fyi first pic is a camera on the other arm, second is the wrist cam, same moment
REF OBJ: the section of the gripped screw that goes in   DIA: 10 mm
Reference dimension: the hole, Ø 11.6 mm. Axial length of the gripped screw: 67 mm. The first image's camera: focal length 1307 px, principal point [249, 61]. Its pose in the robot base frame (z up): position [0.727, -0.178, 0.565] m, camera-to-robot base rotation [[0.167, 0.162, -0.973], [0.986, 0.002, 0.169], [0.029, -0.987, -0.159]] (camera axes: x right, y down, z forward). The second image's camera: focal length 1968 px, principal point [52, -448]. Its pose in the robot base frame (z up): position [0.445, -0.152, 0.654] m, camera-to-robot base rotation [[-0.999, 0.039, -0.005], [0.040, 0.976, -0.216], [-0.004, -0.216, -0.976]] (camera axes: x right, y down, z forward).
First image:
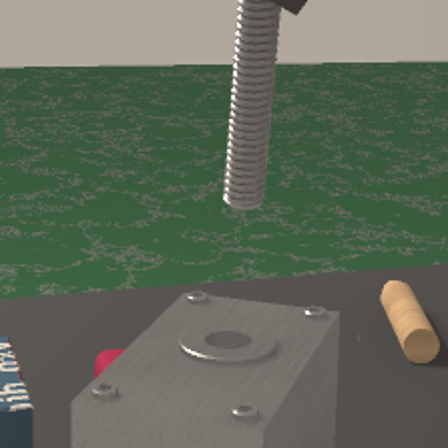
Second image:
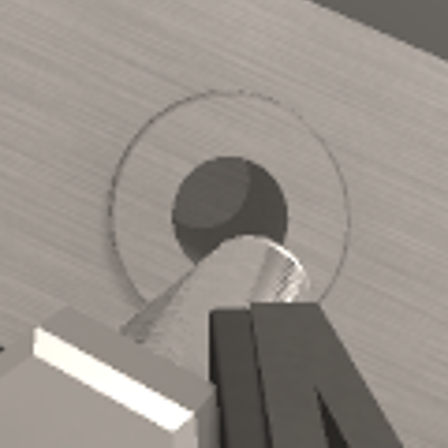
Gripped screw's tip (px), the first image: [243, 200]
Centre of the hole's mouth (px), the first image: [228, 339]
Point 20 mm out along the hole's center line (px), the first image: [230, 260]
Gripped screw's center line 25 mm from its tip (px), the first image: [251, 105]
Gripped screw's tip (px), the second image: [254, 297]
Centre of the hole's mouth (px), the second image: [230, 216]
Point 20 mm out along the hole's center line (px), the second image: [249, 242]
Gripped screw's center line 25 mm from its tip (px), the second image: [199, 357]
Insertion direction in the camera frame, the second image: [0.00, 0.22, 0.98]
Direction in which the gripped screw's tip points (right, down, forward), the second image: [0.25, 0.19, 0.95]
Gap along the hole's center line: 35.0 mm
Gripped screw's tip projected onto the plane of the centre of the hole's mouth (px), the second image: [220, 243]
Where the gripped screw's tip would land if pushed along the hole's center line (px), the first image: [239, 341]
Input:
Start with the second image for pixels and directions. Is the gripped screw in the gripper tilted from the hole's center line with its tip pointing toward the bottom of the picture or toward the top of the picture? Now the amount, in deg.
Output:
1° up
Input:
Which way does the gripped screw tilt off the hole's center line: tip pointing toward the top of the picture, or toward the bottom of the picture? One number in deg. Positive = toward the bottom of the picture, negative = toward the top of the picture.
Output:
-1
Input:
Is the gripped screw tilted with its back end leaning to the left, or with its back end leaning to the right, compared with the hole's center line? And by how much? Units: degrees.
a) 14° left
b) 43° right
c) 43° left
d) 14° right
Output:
a
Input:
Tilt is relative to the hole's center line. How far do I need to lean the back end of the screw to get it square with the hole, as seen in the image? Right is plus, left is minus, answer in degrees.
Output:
14°
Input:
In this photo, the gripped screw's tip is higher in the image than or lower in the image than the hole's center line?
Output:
Lower
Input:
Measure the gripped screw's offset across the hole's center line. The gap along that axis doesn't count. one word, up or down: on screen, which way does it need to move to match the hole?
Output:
up
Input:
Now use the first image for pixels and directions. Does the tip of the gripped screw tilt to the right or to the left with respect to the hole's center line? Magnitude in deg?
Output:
3° left
